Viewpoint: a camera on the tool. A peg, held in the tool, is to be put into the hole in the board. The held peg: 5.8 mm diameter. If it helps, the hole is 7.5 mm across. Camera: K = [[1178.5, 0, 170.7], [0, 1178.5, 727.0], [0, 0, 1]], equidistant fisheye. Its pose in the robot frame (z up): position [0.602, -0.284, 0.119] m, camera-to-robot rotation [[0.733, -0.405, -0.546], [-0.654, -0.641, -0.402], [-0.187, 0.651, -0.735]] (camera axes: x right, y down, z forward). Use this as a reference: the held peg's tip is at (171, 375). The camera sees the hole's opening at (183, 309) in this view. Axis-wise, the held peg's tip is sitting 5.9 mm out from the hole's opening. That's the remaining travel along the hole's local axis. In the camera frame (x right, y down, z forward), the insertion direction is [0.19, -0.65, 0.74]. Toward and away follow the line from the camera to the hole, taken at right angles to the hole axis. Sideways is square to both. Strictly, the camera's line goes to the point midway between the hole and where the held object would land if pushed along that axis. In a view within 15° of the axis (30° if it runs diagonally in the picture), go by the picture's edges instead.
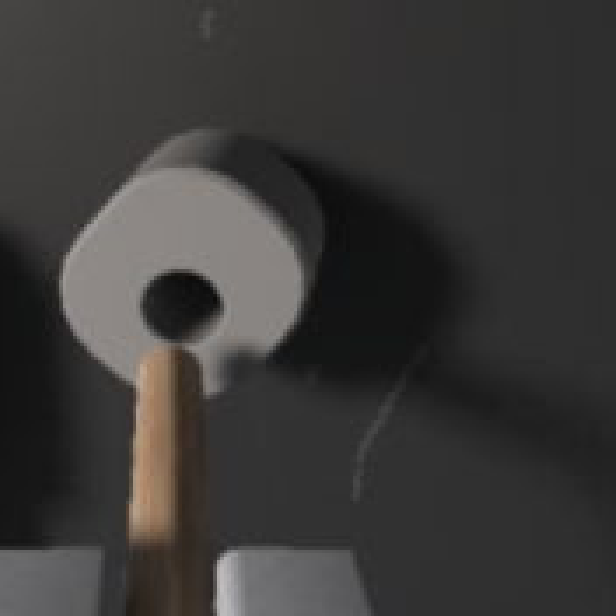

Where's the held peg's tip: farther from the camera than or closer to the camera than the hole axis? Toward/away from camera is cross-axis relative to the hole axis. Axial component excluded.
Farther
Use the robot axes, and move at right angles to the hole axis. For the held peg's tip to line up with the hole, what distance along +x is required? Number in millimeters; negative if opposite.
3
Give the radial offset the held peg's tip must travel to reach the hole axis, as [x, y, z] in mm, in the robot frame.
[2.8, 3.1, 0.0]
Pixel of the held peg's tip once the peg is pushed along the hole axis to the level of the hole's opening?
(182, 350)
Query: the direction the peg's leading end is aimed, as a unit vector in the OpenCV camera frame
[0.00, -0.67, 0.75]
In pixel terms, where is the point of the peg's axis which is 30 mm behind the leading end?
(171, 558)
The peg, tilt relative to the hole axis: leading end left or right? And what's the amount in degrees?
Left, 10°
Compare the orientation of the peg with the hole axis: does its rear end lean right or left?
Right
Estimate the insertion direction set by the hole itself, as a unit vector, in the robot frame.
[0.00, 0.00, -1.00]
